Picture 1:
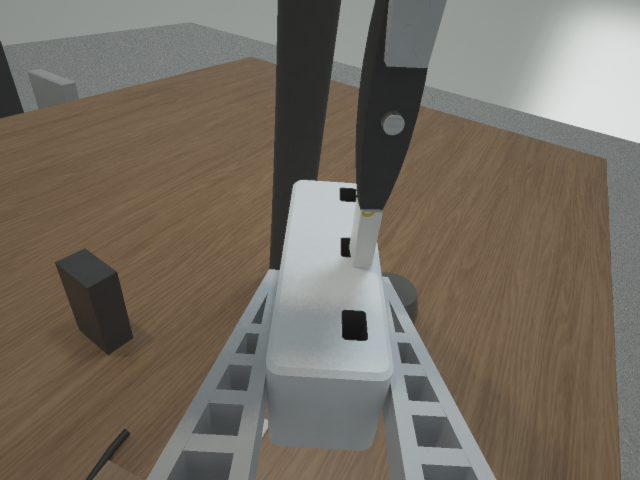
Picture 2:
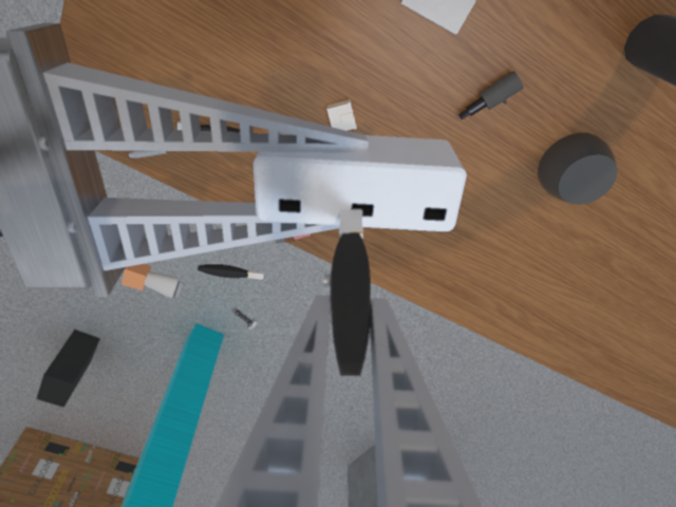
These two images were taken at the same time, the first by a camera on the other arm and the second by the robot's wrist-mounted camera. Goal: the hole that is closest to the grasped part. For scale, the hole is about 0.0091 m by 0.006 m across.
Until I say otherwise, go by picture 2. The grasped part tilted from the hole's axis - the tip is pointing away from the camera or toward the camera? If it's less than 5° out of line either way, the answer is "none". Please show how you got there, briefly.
Tip at (351,215)
50 mm back along its center line: (350,296)
If it were straight, that would be at (350,294)
The difference has a component of 1.4 px away from the camera
At about 2.59 px/mm, that's 1.4 / 2.59 = 0.5 mm
Its rear end leans asin(0.5 / 50) = 1° that way, so its tip points toward the camera
Final answer: none

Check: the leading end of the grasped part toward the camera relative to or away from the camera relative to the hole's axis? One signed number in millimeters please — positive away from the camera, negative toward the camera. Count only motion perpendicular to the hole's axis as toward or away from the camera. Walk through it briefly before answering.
Picture 2: tip at (351,215), hole at (362,210)
Picture 1: tip at (360,256), hole at (350,247)
Let g be the gap along the axis, d the offset away from picture 2's camera, and s the offset to the right in picture 2
s ≈ -4.4 mm
In picture 2 it looks 1.9 mm out along the axis: 0.46 g + 0.89 d + 0.02 s = 1.9
In picture 1 it looks -2.3 mm out along the axis: 0.78 g + 0.13 d + 0.61 s = -2.3
Solving: g = 0.1 mm, d = 2.2 mm
Final answer: 2.2

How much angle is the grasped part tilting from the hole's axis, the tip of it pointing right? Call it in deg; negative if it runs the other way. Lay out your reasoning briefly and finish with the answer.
Tip at (351,215)
50 mm back along its center line: (350,296)
If it were straight, that would be at (350,294)
The difference has a component of 0.2 px left
At about 3.32 px/mm, that's 0.2 / 3.32 = 0.1 mm
Its rear end leans asin(0.1 / 50) = 0° that way
Final answer: 0

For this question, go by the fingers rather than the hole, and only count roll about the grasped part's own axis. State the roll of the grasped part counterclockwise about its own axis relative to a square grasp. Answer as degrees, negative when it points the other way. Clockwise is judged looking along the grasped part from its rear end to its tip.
5

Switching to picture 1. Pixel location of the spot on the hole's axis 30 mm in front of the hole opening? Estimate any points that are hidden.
(363,152)

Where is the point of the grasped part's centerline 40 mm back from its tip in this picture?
(384,119)

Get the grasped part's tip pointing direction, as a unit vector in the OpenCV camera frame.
[-0.07, 0.78, 0.62]

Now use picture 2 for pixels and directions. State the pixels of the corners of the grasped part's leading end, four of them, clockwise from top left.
(340,209), (361,209), (361,221), (341,221)

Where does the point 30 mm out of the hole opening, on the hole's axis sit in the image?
(364,251)

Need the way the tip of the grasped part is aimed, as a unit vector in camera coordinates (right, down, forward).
[0.03, -0.56, 0.83]

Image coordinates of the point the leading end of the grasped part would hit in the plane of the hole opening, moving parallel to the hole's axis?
(351,215)

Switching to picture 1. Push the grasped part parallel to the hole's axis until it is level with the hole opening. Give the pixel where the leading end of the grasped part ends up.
(360,257)

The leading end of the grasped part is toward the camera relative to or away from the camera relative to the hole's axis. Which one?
toward

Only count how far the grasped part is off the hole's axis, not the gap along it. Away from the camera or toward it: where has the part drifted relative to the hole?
Toward it
